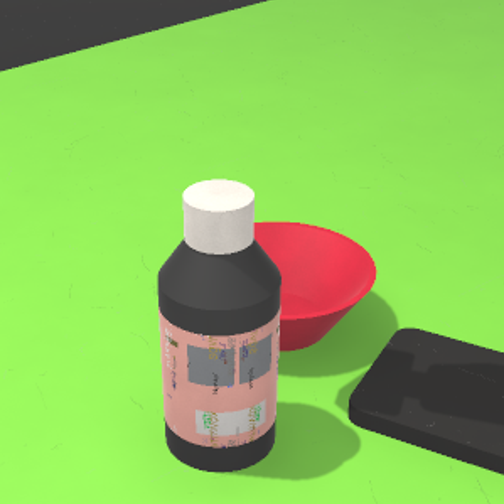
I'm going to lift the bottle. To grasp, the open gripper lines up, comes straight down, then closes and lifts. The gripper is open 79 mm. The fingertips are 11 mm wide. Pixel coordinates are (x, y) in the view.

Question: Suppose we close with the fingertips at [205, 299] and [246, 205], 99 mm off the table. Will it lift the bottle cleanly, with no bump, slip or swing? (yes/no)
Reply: yes
